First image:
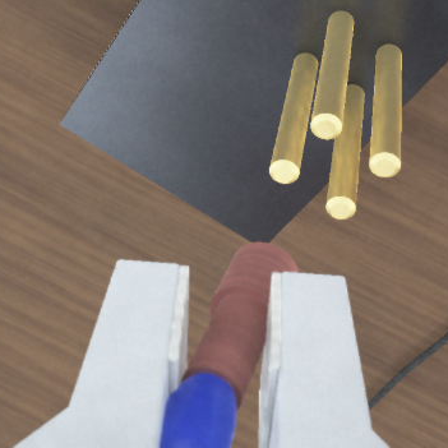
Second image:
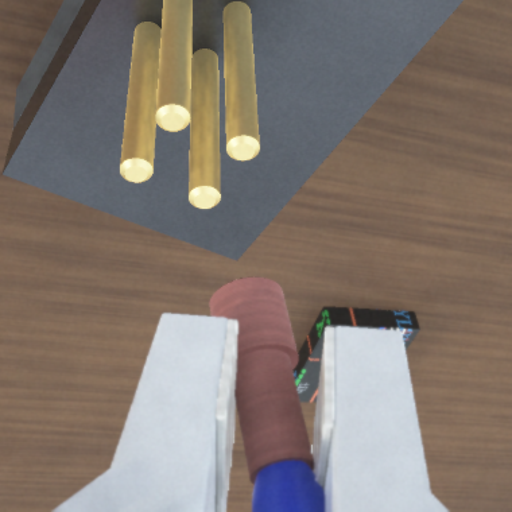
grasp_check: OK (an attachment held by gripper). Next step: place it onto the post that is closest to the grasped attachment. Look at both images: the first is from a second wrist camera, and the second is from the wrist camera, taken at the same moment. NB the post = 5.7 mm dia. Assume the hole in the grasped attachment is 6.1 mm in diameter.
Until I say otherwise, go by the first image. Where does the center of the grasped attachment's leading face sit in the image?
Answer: [266, 269]

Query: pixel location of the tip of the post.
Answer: [283, 174]

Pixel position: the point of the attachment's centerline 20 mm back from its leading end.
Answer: [227, 356]

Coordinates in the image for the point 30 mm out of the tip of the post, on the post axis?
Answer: [261, 287]

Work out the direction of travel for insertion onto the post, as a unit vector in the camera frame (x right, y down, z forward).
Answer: [0.17, -0.55, 0.82]

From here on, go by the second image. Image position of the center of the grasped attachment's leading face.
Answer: [245, 297]

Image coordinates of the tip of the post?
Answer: [243, 151]

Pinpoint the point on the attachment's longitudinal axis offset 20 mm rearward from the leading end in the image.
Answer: [272, 422]

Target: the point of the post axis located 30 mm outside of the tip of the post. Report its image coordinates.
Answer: [249, 290]

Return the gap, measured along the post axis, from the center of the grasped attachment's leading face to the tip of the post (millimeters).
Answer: 28.9

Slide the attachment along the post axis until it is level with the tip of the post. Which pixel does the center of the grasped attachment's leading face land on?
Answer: [240, 165]

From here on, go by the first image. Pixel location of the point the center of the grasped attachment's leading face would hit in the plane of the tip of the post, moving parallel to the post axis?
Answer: [287, 162]

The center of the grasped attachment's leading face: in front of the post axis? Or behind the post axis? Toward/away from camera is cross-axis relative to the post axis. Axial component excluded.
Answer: In front

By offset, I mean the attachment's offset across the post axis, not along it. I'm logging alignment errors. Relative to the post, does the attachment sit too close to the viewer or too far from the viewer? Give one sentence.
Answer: It sits too close to the viewer.

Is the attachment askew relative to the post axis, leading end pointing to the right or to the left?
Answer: Right

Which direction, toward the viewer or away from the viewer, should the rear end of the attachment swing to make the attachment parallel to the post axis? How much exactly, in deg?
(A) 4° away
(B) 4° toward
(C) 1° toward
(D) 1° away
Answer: A

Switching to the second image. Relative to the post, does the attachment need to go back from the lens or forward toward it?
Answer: Forward toward the lens, 3.0 mm.

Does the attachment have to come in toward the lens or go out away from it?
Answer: in
